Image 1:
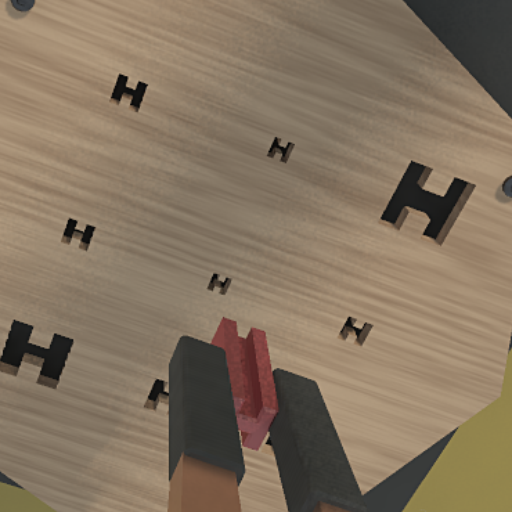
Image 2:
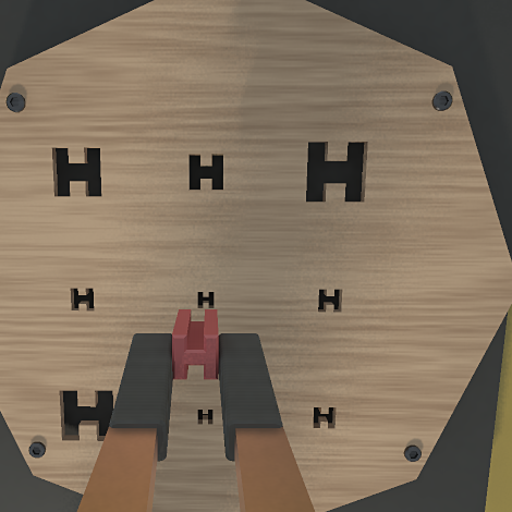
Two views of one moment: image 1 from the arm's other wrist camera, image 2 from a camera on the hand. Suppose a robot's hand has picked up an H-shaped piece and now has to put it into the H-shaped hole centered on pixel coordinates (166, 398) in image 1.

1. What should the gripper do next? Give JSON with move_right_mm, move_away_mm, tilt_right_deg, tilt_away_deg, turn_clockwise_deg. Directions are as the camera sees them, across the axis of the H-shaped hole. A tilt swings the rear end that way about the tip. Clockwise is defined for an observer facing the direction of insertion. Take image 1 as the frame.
{"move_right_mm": -16.5, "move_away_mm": 35.6, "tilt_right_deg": 0, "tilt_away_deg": 0, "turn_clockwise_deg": 0}
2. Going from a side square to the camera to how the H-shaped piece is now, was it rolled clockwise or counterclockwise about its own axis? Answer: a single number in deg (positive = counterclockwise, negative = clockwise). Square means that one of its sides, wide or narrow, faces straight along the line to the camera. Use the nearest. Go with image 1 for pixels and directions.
-28
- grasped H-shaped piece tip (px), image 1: (235, 341)
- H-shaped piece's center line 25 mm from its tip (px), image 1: (242, 411)
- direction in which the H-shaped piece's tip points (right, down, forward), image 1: [0.04, -0.42, 0.91]
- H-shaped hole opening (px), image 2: (206, 172)
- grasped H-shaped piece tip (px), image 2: (197, 327)
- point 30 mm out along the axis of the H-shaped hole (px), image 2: (205, 168)
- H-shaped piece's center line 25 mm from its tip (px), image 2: (195, 353)
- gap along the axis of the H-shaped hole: 29.0 mm
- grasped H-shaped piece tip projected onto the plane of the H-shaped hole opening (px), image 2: (199, 306)
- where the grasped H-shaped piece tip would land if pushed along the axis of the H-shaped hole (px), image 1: (228, 279)
